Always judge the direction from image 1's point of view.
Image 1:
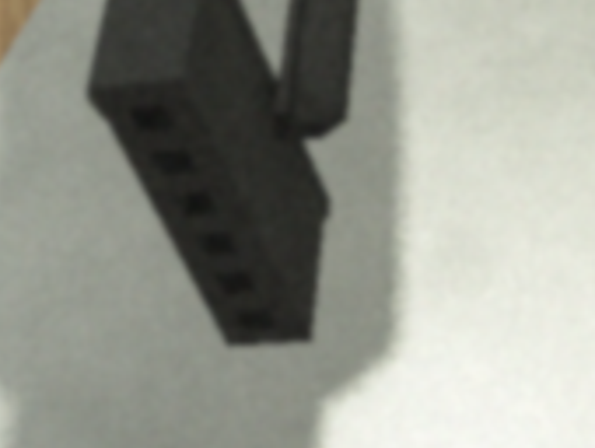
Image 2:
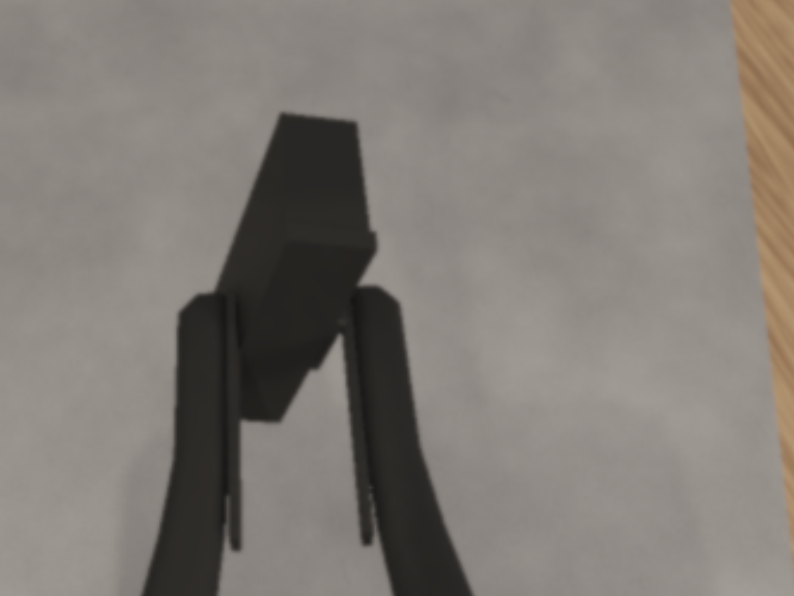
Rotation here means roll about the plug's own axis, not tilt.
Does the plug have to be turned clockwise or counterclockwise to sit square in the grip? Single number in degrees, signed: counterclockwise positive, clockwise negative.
-15.4

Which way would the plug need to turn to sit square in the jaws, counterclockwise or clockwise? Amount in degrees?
15.4° clockwise
